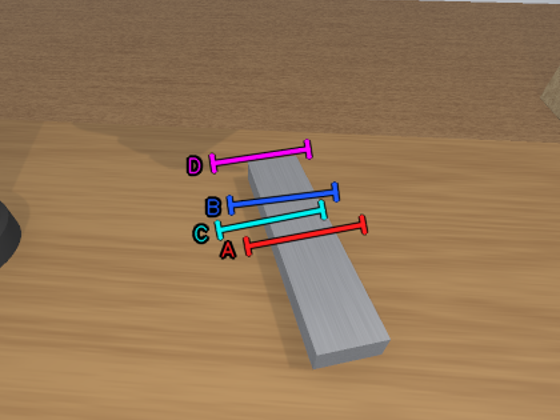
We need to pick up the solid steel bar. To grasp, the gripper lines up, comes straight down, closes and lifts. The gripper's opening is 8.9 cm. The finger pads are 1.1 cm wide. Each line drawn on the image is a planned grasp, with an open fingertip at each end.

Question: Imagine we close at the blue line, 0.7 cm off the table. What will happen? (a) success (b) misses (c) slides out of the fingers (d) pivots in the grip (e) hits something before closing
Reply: d
